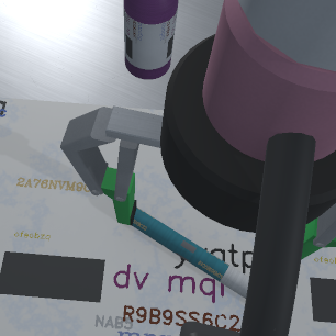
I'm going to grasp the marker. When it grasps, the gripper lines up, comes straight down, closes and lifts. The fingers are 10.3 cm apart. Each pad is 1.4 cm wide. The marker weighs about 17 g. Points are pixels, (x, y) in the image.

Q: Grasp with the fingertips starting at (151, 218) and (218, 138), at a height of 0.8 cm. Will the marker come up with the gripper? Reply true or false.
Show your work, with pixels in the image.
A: Way in: a finger hits the marker at (140, 216).
Answer: false
